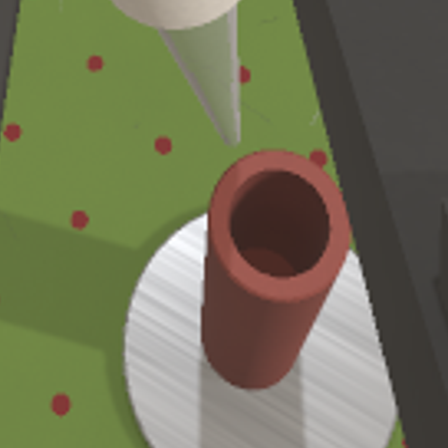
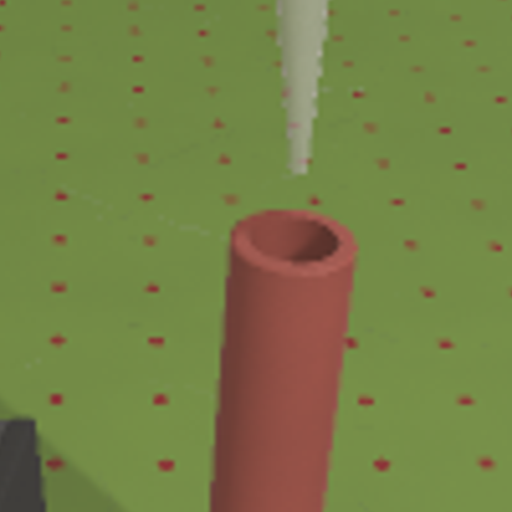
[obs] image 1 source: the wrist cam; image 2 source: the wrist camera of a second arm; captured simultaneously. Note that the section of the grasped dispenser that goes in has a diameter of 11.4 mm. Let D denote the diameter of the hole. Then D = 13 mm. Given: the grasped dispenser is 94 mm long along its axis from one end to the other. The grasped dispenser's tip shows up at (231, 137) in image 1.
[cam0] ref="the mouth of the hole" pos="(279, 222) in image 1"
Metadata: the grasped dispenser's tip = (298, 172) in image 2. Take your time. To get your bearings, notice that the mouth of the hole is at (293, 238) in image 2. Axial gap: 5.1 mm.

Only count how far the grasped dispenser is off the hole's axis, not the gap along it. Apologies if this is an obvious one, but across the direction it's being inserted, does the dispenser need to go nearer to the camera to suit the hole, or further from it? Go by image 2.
nearer
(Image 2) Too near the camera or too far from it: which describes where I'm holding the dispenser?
Too far from it.
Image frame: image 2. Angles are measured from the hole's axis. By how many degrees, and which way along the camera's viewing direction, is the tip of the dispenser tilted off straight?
9° toward the camera
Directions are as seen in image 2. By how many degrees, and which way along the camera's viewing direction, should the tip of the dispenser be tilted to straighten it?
9° away from the camera
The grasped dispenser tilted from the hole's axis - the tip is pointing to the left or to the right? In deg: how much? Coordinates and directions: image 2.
4 degrees right
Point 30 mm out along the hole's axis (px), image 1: (296, 154)
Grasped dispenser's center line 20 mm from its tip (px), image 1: (211, 70)
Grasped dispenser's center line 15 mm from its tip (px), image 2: (300, 73)
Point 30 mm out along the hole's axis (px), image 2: (313, 44)
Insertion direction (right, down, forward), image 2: [-0.07, 0.86, 0.51]
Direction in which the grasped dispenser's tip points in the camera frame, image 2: [-0.01, 0.93, 0.37]
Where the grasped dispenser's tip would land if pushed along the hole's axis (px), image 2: (295, 202)
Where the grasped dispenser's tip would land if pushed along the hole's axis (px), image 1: (230, 149)
